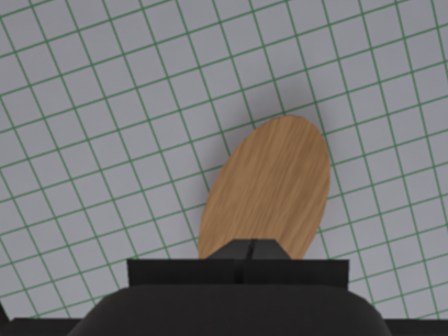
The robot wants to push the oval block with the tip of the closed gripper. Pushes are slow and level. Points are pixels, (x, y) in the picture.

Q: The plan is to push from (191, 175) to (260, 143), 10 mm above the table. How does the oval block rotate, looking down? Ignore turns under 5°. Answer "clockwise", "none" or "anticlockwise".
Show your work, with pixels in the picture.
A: In the picture, it goes mostly right.
The center of mass is at (263, 211).
The push's line passes above the center of mass.
Pushing right, above the center of mass, turns it clockwise.
Answer: clockwise
